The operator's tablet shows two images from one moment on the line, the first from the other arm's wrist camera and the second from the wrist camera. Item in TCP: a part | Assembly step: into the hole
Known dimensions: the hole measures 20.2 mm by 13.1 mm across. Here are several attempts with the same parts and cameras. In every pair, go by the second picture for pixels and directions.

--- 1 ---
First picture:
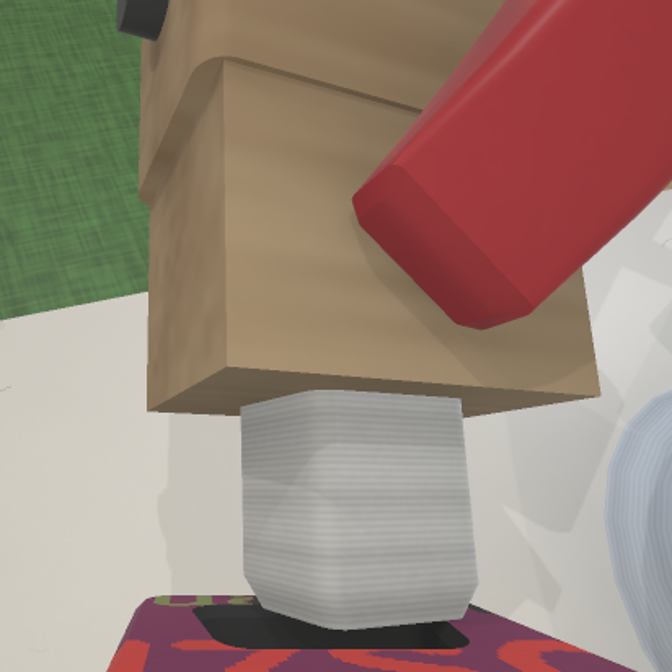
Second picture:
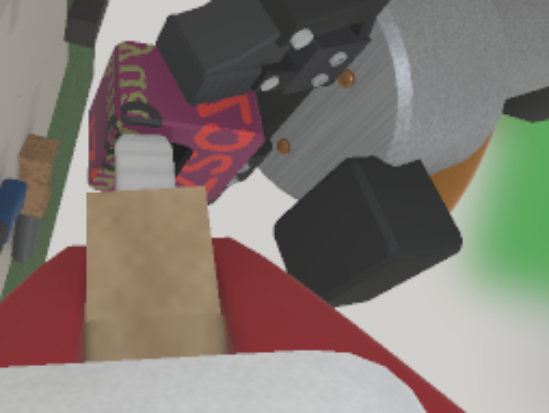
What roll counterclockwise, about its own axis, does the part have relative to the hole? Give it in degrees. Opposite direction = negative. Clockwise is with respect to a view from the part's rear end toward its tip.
+19
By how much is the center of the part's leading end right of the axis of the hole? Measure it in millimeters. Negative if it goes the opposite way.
-2.1
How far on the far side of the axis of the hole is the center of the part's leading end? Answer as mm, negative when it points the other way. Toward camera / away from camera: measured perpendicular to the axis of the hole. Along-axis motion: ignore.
-5.7
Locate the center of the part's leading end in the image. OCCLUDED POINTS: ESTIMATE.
[144, 152]
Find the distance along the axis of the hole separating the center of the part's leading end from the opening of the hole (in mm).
0.1 mm

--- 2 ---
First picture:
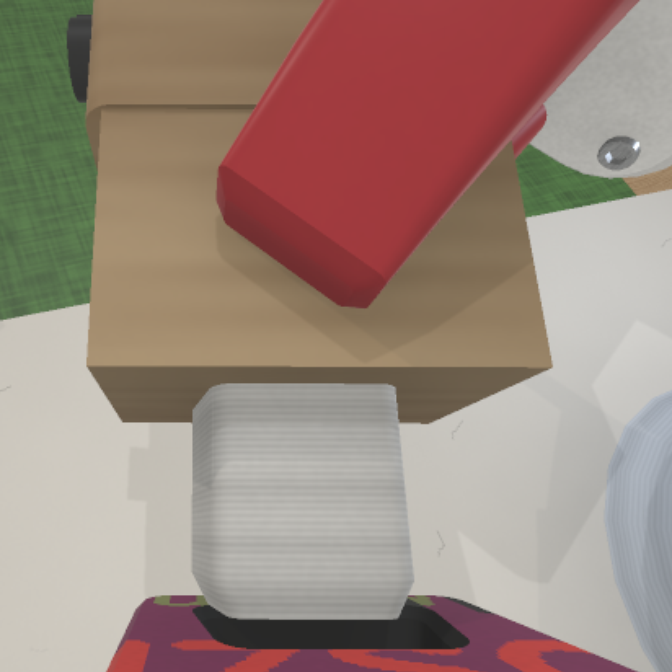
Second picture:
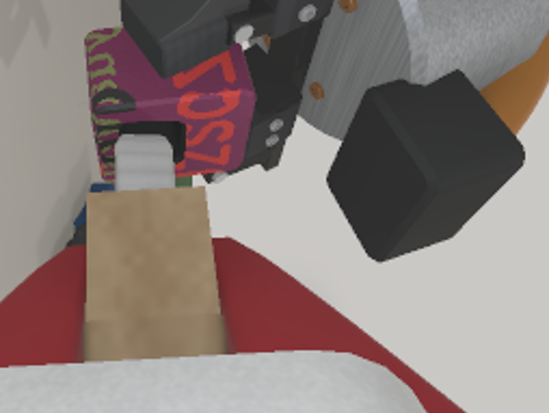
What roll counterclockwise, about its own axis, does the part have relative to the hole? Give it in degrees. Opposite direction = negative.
0
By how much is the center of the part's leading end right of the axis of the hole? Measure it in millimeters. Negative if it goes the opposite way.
-2.3
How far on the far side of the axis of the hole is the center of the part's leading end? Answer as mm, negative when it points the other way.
+1.2
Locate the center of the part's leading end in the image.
[144, 152]
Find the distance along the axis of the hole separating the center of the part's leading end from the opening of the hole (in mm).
0.6 mm

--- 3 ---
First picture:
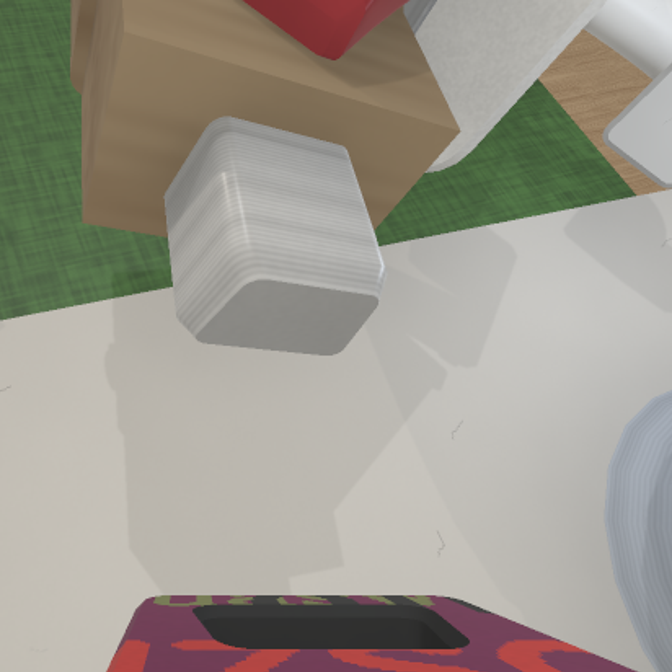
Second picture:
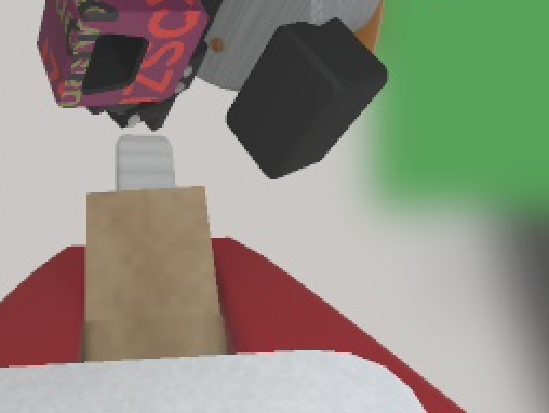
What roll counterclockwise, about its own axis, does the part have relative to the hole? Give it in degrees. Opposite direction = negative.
+20
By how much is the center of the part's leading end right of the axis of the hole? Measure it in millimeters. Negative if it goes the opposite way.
-1.7
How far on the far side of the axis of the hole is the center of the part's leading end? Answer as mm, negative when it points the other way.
+0.9
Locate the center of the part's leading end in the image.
[144, 152]
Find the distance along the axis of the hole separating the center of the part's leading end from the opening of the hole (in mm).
26.6 mm

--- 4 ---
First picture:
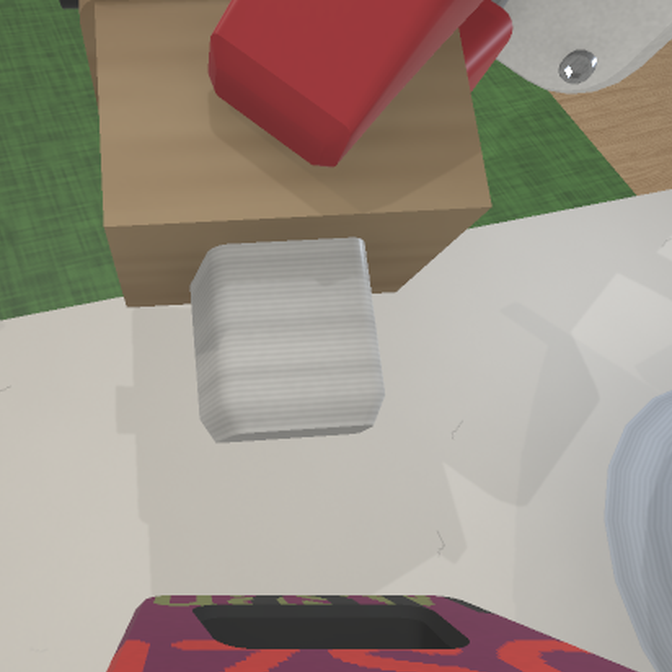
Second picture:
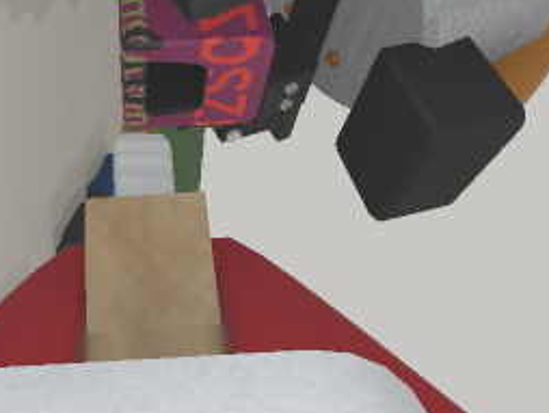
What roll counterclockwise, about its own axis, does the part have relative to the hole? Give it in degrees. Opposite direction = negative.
+2
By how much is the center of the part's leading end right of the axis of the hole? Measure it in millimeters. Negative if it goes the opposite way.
-8.8
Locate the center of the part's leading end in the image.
[142, 149]
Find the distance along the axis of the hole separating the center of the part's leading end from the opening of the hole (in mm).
16.7 mm

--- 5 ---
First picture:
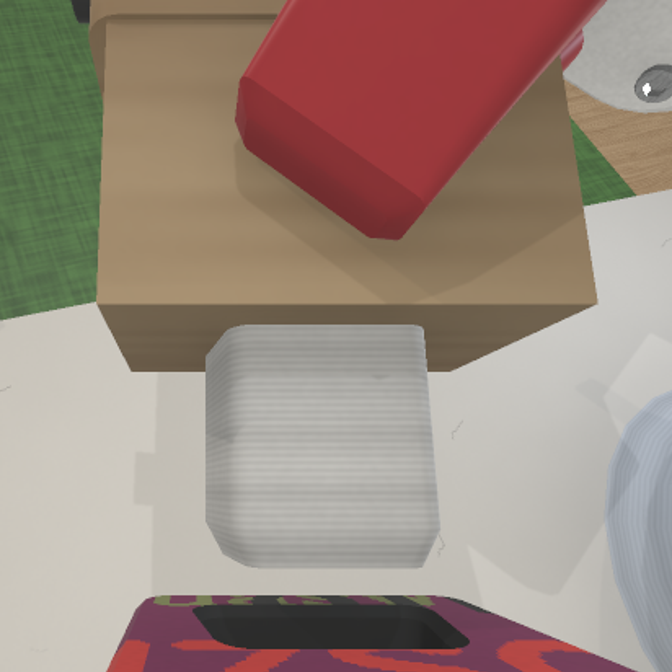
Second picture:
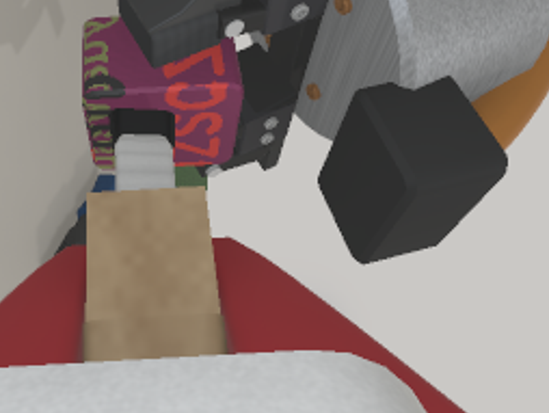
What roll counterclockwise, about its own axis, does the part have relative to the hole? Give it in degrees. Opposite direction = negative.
0
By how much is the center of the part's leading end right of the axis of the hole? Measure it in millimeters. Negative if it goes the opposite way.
0.0
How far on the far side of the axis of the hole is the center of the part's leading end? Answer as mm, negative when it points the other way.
0.0
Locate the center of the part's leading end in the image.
[144, 152]
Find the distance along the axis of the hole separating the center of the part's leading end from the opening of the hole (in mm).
5.1 mm

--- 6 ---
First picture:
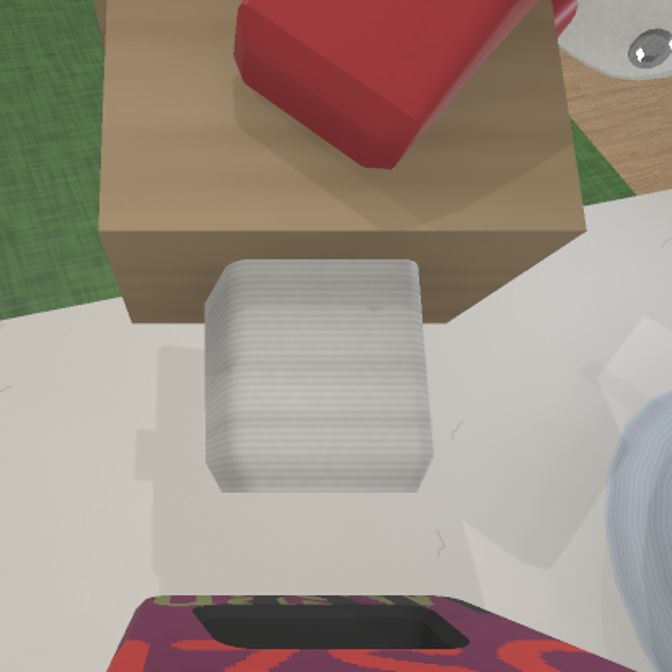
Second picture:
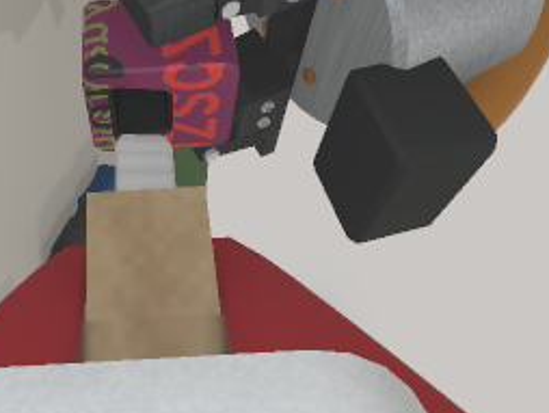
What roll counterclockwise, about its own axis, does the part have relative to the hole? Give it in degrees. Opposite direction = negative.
0
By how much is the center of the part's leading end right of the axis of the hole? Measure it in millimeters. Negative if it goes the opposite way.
0.0
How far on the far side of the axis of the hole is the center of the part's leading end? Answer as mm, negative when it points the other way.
0.0
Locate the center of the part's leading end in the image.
[144, 152]
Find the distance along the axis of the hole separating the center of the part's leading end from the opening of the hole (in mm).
10.7 mm
